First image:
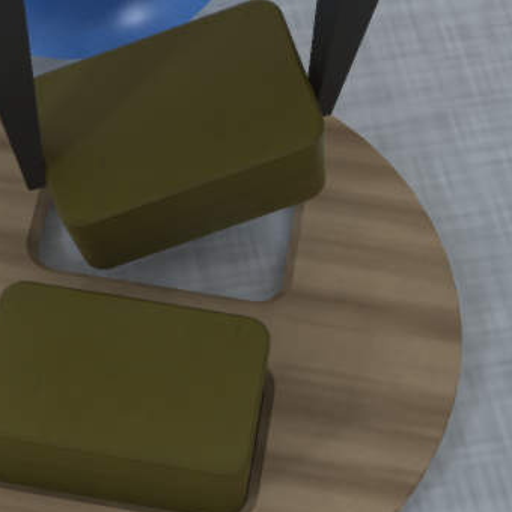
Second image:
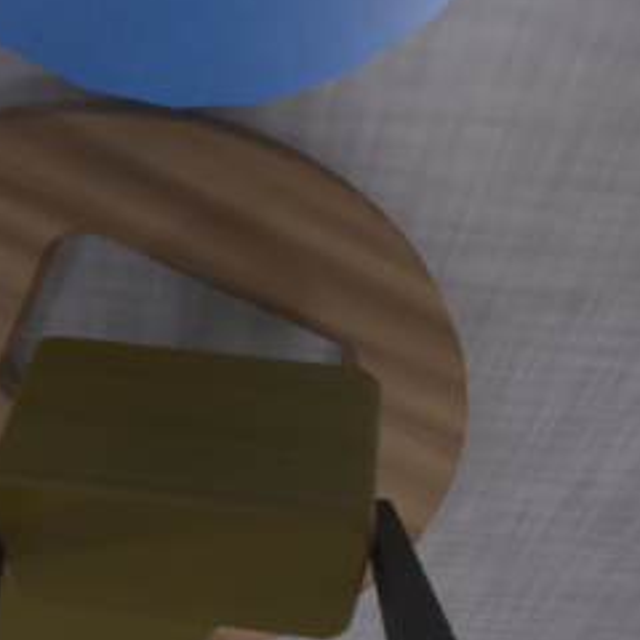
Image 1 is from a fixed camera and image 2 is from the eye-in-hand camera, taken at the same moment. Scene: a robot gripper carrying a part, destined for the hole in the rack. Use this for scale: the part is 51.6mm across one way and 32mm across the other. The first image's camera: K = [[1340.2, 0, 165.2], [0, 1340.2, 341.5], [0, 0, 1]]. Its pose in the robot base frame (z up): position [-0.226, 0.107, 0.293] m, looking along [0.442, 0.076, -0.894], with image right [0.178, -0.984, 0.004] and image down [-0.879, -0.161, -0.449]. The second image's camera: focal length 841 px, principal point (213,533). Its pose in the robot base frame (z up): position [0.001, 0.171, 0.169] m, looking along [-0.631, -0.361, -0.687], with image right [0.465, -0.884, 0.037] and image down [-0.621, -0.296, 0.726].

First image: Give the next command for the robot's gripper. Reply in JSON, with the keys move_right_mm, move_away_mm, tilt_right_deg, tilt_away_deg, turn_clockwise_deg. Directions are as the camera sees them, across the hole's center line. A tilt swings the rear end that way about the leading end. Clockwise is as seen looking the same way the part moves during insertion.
{"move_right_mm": -3.6, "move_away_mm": -2.6, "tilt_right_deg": 7, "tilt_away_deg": 12, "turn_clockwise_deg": 27}
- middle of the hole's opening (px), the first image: (168,214)
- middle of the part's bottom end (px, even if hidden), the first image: (186,165)
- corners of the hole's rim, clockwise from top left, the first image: (63,133), (300,169), (279,300), (30,260)
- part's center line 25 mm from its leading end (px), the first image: (171,114)
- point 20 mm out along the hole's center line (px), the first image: (168,160)
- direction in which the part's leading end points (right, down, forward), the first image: [0.13, 0.26, 0.96]
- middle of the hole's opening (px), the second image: (178,375)
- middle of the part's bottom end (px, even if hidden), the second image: (206,422)
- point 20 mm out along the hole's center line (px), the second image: (180,453)
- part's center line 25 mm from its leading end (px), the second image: (178,553)
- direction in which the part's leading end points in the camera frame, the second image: [0.15, -0.81, 0.56]
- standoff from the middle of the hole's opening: 0.0143 m
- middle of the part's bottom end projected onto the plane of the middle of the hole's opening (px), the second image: (203,368)
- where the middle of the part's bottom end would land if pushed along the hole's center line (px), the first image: (185,203)
